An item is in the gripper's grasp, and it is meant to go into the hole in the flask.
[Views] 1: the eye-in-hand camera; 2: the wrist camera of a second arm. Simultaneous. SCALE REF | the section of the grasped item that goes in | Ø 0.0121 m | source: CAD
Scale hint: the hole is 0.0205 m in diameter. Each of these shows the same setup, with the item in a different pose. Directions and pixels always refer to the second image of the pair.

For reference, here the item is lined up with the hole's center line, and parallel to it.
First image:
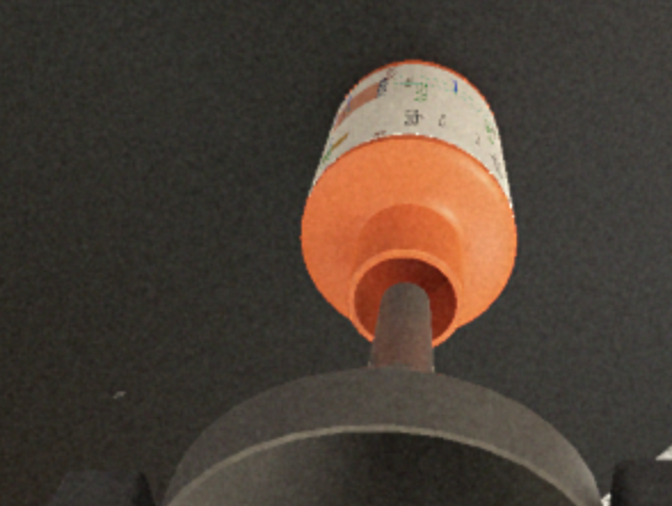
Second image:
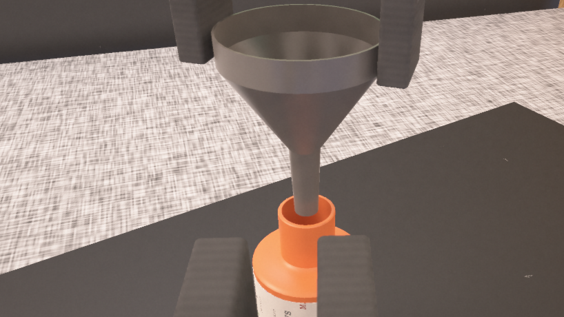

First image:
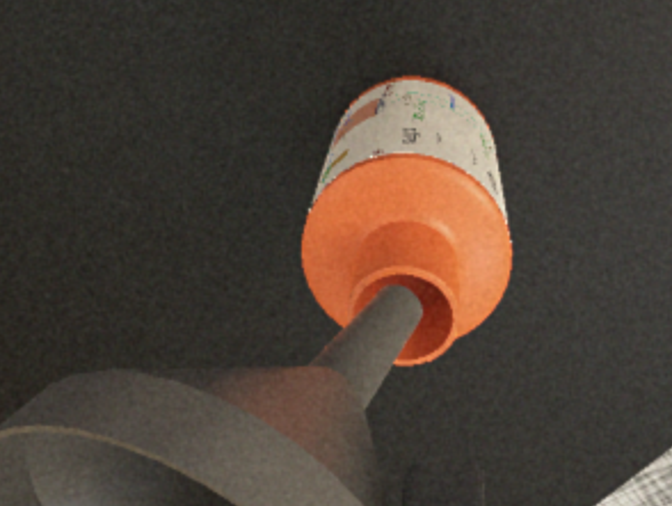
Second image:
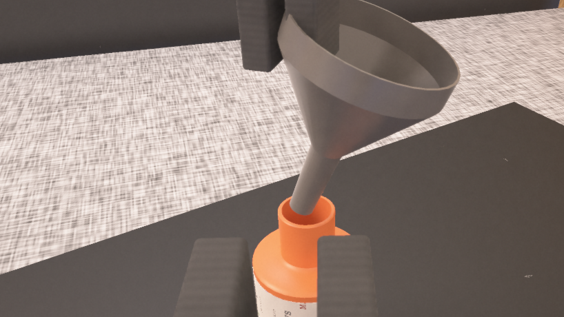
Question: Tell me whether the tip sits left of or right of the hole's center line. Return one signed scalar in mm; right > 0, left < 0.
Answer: -2.0

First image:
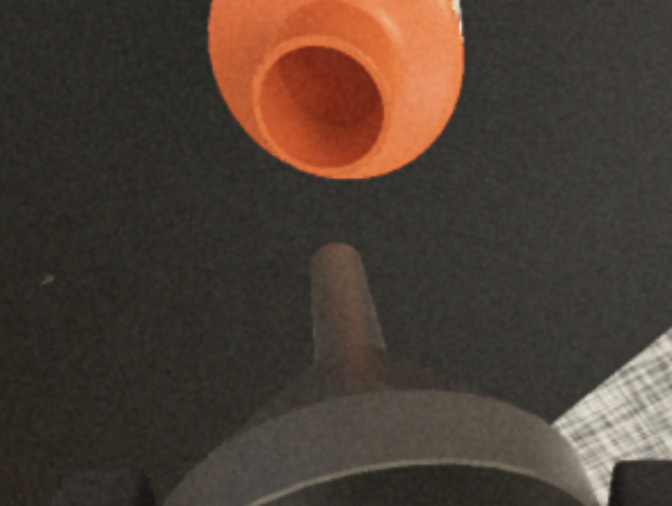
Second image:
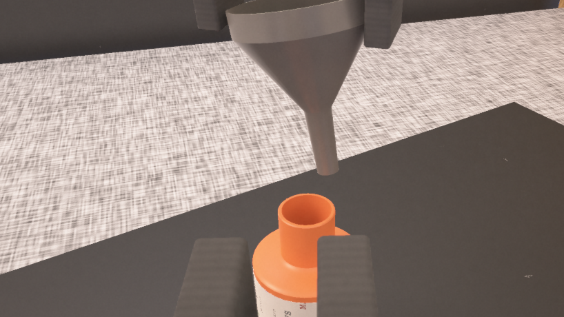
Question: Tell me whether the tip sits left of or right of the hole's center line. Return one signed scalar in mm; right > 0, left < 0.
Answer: 9.5

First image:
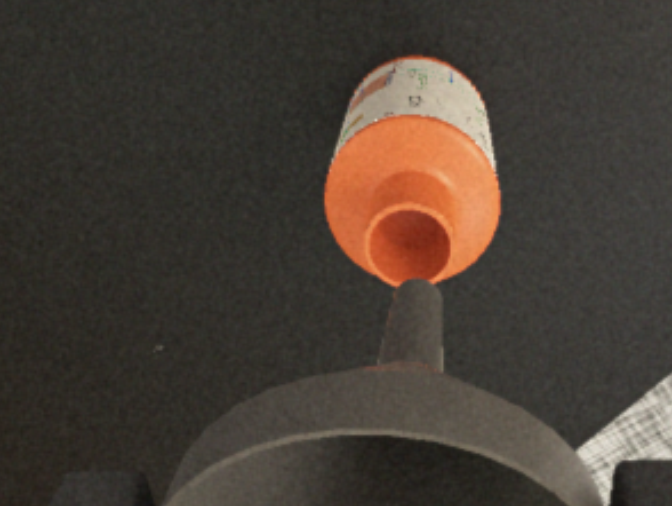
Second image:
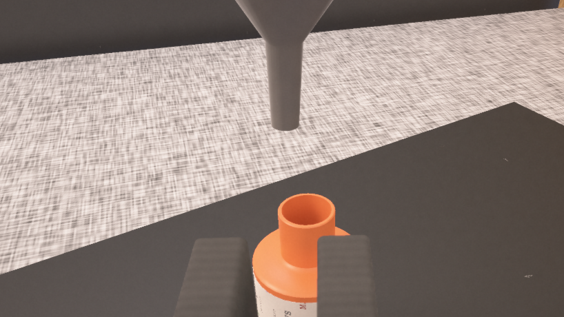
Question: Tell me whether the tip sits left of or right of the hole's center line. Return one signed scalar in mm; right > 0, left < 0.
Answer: -6.6
